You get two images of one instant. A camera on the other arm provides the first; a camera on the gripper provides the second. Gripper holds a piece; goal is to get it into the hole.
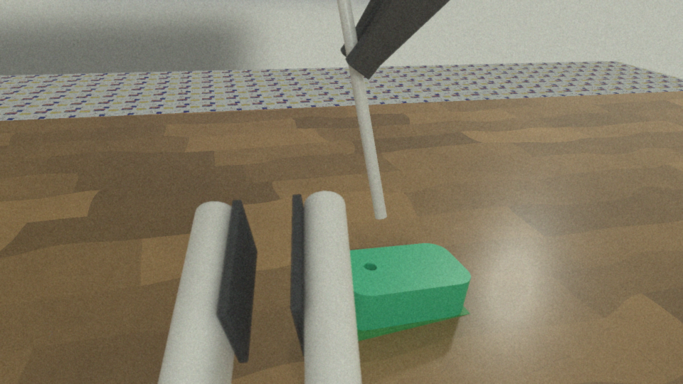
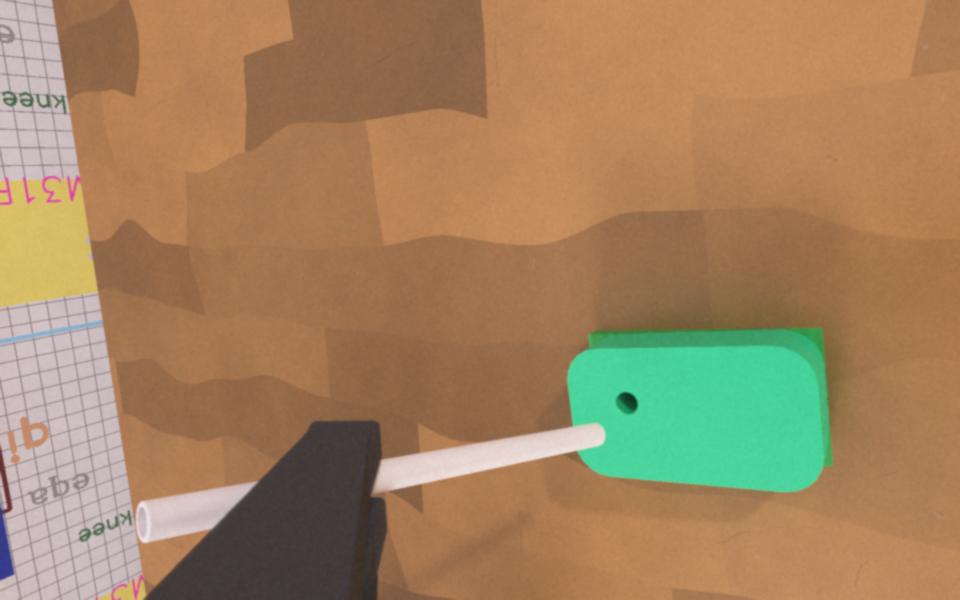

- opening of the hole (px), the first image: (370, 266)
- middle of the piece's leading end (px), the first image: (381, 217)
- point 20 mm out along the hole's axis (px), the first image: (375, 234)
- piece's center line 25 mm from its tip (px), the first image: (373, 171)
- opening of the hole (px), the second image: (626, 403)
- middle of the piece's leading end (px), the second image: (595, 434)
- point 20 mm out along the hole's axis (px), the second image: (603, 424)
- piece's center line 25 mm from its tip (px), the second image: (535, 446)
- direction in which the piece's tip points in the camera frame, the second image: [0.72, 0.02, 0.69]
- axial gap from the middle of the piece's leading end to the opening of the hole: 30.0 mm
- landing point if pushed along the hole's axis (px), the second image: (631, 401)
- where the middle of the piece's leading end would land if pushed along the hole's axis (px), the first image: (372, 265)

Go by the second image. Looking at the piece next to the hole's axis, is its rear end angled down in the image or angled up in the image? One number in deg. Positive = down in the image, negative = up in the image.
-9

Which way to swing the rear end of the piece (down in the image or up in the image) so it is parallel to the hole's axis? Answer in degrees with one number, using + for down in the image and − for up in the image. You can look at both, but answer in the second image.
9

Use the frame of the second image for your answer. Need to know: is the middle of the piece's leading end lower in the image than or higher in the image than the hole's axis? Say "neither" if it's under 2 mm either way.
neither

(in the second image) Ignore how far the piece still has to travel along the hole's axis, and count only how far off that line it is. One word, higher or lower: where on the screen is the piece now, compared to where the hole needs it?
higher

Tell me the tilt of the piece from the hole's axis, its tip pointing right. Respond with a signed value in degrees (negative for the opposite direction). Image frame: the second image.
16

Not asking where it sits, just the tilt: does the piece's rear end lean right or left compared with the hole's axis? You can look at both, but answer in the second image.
left
